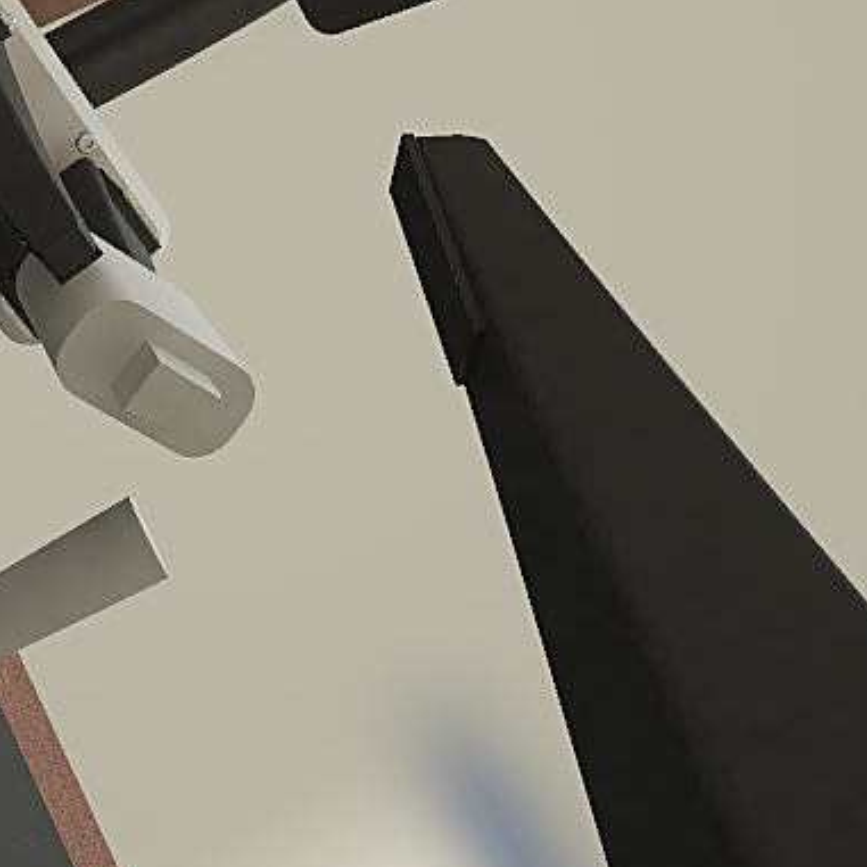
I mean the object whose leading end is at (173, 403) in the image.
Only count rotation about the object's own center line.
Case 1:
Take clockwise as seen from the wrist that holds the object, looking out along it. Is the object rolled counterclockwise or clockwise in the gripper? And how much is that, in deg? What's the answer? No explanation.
clockwise, 19 degrees

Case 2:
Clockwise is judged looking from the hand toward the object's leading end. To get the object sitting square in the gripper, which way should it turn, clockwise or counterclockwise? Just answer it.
counterclockwise

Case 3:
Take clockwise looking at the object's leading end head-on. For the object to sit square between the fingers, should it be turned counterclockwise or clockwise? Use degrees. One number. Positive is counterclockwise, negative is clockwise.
-19

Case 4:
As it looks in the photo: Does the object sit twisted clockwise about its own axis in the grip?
no
